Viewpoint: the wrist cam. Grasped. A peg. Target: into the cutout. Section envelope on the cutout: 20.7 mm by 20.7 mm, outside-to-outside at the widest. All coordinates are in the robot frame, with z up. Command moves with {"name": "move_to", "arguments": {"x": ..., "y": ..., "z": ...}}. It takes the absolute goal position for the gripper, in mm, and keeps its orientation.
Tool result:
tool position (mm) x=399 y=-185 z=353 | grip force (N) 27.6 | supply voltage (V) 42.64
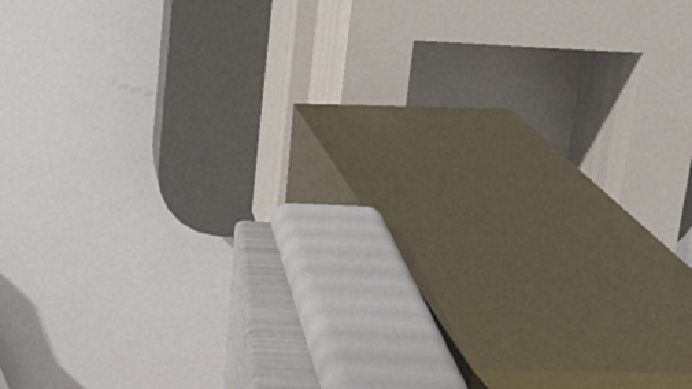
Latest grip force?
27.6 N

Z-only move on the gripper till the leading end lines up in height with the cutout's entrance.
{"name": "move_to", "arguments": {"x": 399, "y": -185, "z": 342}}
